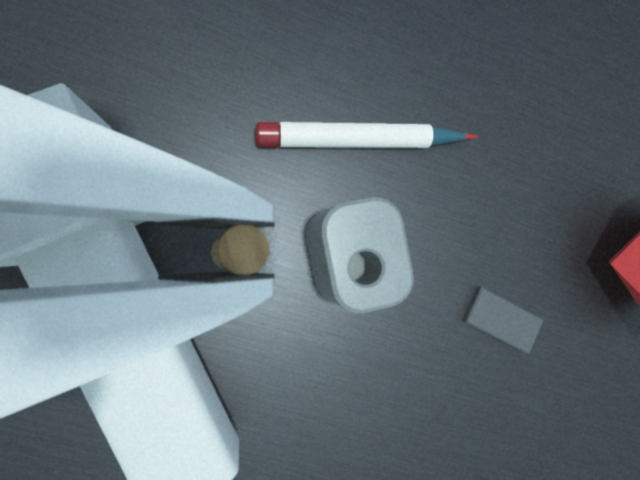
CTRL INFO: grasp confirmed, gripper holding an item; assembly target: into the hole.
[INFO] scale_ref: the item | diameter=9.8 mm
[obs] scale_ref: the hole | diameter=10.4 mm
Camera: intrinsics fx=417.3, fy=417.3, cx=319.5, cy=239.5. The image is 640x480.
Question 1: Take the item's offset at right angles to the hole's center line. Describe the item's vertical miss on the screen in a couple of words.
Too far up
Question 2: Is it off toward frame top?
Yes
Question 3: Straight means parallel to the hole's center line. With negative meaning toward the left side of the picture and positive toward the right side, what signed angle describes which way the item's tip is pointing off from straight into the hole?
-6.2°
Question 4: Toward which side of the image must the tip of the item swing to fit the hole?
Right
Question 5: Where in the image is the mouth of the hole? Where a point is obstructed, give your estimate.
[366, 268]
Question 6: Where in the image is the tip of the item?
[228, 252]
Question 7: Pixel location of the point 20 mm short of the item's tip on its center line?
[235, 251]
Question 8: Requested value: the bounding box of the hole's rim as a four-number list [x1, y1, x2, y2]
[350, 251, 382, 285]
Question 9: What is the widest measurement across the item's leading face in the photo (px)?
35
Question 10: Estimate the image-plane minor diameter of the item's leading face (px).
34
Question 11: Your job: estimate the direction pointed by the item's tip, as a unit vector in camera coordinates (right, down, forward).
[-0.29, 0.04, 0.96]
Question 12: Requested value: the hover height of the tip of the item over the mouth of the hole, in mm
1.9
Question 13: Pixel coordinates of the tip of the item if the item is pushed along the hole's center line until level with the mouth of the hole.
[229, 252]
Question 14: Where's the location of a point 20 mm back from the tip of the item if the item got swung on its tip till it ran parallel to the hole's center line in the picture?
[226, 253]
